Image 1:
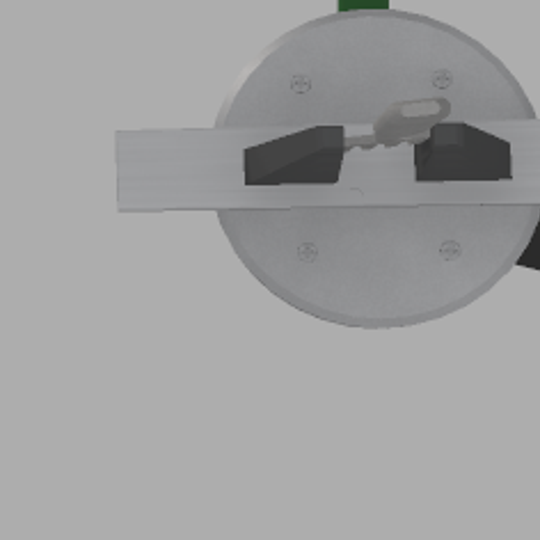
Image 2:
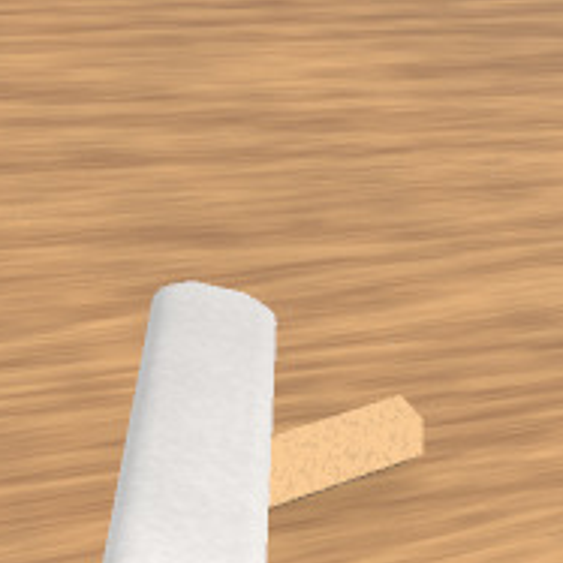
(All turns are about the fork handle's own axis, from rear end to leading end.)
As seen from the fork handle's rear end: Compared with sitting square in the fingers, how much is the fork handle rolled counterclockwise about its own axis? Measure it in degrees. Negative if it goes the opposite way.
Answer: -5
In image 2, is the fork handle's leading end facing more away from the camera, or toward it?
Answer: Away
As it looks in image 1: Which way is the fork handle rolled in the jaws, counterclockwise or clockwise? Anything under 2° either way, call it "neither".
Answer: Counterclockwise
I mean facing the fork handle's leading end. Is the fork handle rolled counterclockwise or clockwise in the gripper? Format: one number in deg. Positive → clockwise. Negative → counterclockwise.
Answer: -5
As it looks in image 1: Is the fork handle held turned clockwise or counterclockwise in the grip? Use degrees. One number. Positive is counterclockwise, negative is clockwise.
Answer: 5
